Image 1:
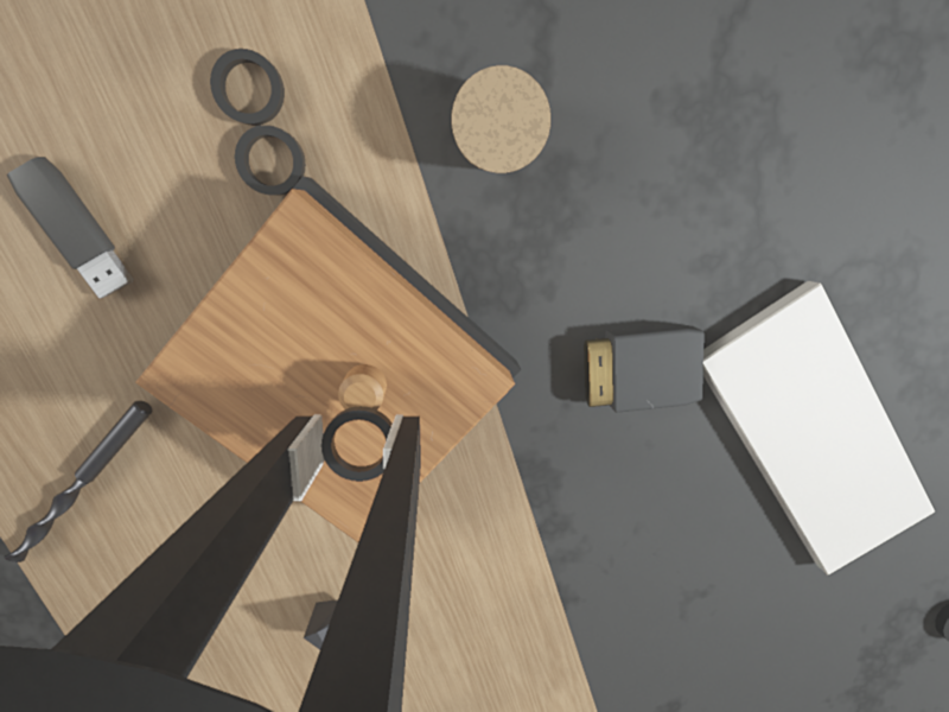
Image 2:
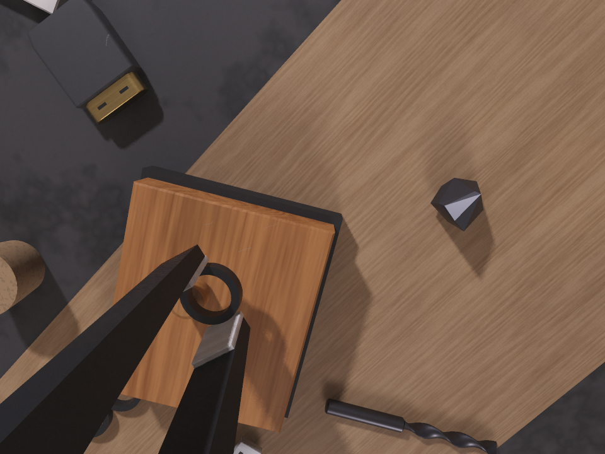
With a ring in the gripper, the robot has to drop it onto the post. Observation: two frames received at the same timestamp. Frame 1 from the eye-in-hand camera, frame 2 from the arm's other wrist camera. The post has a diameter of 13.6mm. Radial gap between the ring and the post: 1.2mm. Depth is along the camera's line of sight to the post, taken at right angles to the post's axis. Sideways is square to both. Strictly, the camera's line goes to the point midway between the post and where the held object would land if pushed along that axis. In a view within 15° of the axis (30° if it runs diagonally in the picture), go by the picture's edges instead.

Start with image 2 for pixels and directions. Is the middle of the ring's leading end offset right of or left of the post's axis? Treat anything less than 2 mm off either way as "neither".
Right
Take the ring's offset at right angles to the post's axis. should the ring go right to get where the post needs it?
no
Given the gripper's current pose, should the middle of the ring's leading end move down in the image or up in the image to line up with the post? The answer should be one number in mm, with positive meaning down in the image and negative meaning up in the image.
6
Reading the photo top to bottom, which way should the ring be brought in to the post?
Toward the bottom
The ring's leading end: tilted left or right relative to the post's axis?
Right
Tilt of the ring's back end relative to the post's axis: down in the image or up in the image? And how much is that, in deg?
Down, 2°
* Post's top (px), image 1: (360, 397)
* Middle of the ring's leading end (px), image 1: (361, 441)
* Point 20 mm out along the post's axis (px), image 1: (349, 422)
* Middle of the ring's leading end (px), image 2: (213, 290)
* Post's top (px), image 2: (184, 304)
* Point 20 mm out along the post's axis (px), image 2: (167, 327)
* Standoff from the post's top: 2 mm
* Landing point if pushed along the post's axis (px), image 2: (214, 288)
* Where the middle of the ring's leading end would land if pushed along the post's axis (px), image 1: (362, 438)
